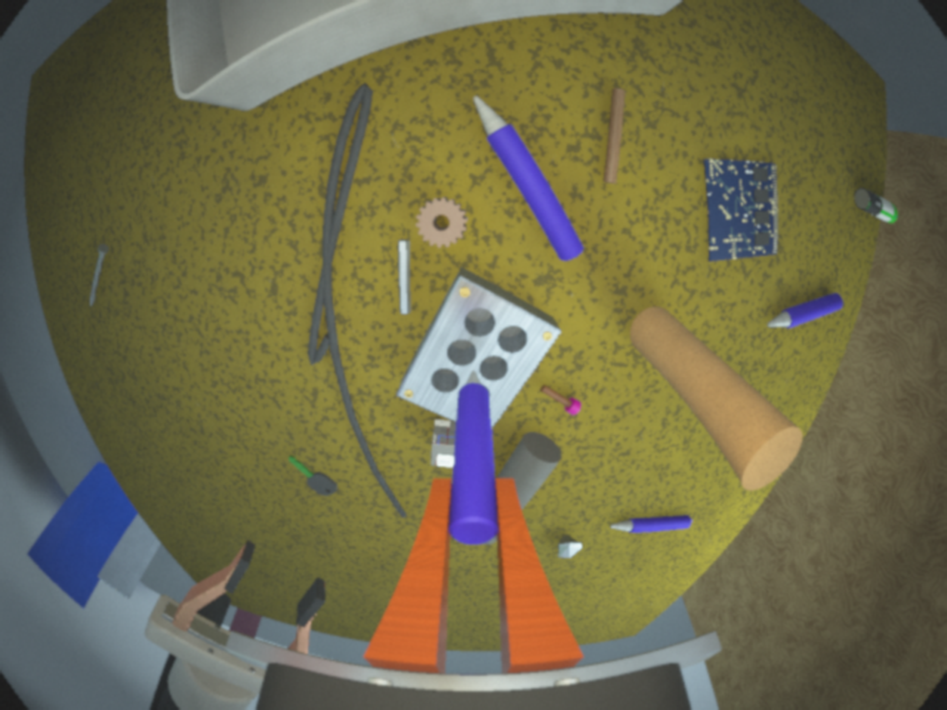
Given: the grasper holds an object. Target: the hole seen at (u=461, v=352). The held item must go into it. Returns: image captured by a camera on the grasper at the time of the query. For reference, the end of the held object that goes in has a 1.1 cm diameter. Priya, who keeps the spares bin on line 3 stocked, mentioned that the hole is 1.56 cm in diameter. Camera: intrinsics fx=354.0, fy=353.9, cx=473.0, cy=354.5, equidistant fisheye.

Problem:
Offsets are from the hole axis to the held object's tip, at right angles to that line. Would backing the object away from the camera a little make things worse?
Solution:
Yes
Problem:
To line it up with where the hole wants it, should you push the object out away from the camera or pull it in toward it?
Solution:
Pull in
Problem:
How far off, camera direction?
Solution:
5.3 mm too far from the camera.
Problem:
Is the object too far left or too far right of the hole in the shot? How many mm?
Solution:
Right, 6.3 mm
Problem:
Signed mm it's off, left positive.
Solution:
-6.3 mm
